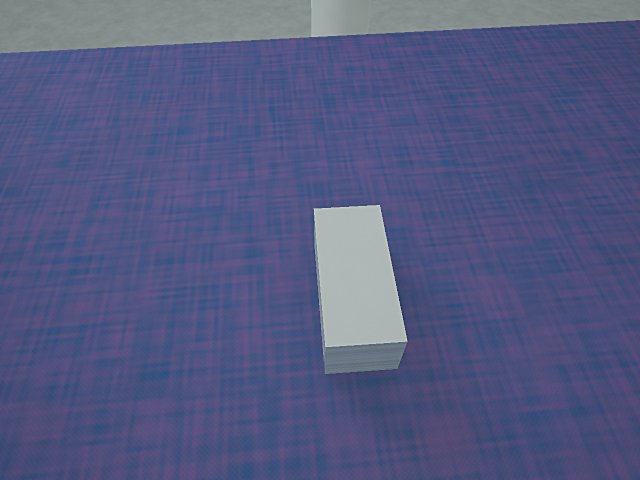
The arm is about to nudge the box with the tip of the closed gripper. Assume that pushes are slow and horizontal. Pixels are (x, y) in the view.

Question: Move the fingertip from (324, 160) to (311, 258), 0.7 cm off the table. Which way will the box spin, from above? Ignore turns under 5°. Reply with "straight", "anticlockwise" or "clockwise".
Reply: anticlockwise
